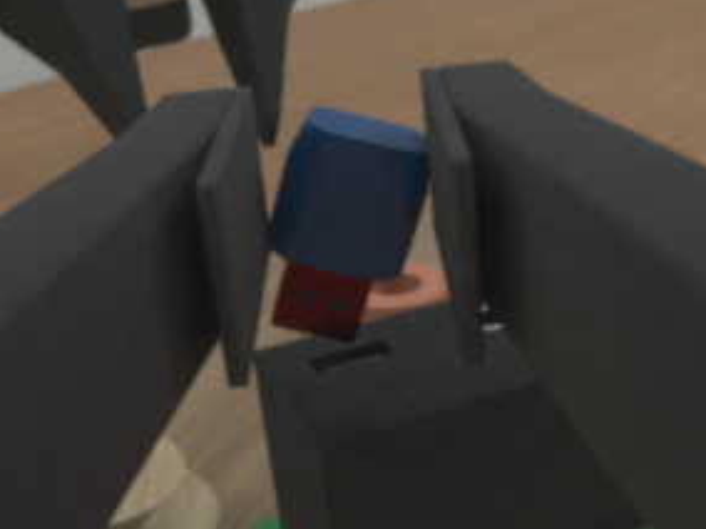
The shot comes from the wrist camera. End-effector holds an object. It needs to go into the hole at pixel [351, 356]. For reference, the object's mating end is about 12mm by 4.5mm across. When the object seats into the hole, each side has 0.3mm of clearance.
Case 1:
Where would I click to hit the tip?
[312, 327]

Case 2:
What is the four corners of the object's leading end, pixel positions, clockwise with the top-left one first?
[271, 309], [354, 327], [354, 345], [269, 326]

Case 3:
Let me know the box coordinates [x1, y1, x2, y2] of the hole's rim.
[306, 339, 396, 374]

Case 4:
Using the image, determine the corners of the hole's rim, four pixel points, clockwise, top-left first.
[306, 360], [383, 339], [396, 352], [317, 374]

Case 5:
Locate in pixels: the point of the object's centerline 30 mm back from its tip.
[367, 135]

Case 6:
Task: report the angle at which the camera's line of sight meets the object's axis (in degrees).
57.6 degrees

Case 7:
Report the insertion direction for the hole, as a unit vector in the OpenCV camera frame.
[0.10, 0.96, 0.25]

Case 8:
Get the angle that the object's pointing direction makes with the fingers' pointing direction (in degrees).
83.3 degrees

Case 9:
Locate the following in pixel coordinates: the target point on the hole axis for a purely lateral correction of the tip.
[345, 302]

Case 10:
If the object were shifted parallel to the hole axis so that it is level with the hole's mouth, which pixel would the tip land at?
[319, 382]

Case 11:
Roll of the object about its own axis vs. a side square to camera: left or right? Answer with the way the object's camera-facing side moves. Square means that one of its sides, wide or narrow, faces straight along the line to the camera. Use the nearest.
right

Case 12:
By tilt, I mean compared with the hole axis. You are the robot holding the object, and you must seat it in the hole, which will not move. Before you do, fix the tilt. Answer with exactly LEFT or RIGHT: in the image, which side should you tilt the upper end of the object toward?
LEFT

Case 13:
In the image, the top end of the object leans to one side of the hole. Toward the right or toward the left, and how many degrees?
Toward the right, 19.8°

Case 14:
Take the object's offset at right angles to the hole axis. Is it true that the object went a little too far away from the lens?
No

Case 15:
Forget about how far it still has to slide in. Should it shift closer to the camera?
No

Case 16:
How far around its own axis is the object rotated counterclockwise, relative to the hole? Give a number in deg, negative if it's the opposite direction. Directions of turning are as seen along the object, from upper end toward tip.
-20.7

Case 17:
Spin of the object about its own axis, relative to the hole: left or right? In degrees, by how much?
left, 20.7 degrees

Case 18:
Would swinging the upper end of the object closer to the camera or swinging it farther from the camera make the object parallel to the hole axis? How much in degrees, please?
farther, 8.5 degrees

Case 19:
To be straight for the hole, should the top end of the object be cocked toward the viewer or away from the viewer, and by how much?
Away from the viewer, 8.5°
